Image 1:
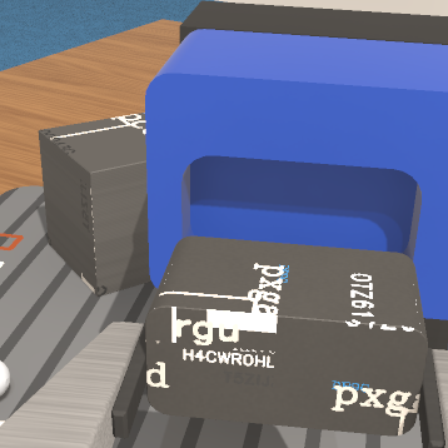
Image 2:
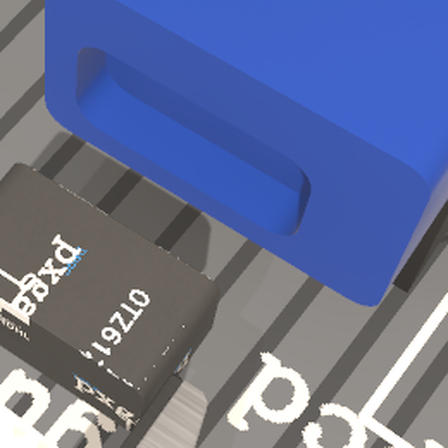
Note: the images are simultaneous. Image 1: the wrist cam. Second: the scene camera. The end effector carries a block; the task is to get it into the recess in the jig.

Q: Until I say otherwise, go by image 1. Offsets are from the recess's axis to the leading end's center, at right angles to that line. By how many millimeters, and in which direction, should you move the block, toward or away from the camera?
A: 2.6 mm toward the camera
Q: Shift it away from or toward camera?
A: Toward
